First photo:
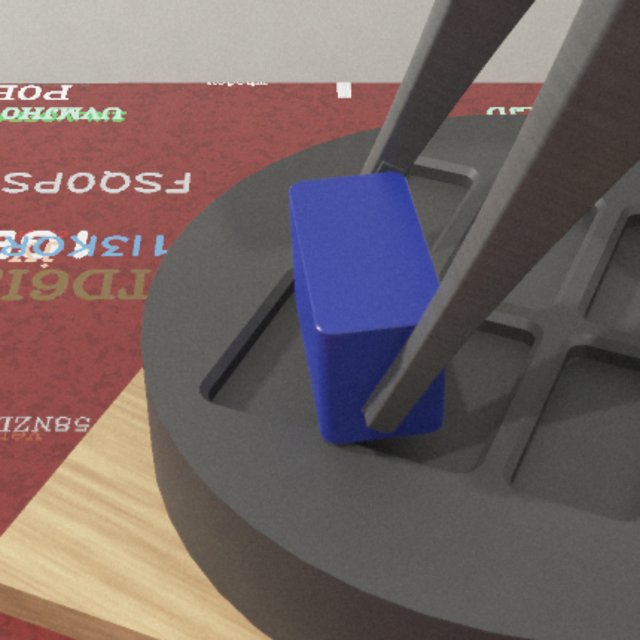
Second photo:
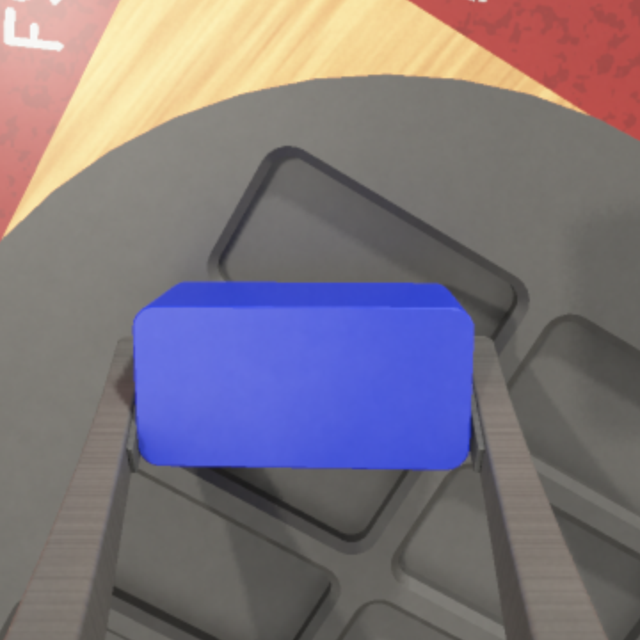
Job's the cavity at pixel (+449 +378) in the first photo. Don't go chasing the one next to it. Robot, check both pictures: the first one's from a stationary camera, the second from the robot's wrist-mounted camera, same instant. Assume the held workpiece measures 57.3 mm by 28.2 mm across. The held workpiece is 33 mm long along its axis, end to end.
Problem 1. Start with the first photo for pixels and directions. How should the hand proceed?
Swing the held workpiece's back end 2° right and 3° away from the camera, pivoting on its leading end. Twist it 30° clockwise, as seen from its back end. Shift the held workpiece 20.6 mm right and 2.2 mm toward the camera. Then guide it straight in.
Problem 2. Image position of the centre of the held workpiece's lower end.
(365, 356)
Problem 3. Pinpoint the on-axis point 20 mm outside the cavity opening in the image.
(456, 311)
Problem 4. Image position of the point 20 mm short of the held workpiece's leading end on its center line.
(364, 291)
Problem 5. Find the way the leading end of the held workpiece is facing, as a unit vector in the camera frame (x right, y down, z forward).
[0.04, 0.70, 0.71]
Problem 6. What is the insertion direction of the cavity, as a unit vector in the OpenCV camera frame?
[-0.01, 0.74, 0.68]
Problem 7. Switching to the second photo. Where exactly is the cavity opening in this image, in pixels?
(277, 436)
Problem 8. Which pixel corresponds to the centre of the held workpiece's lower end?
(309, 351)
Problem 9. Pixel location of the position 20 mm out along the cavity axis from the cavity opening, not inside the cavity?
(274, 471)
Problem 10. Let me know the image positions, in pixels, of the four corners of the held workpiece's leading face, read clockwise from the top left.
(167, 281), (453, 283), (448, 420), (171, 416)
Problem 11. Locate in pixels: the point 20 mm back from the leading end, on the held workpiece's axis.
(305, 372)
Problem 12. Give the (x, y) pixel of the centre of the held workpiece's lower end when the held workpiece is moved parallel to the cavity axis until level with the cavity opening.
(309, 347)
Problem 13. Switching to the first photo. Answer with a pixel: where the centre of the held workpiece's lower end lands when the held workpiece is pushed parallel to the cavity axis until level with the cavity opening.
(364, 367)
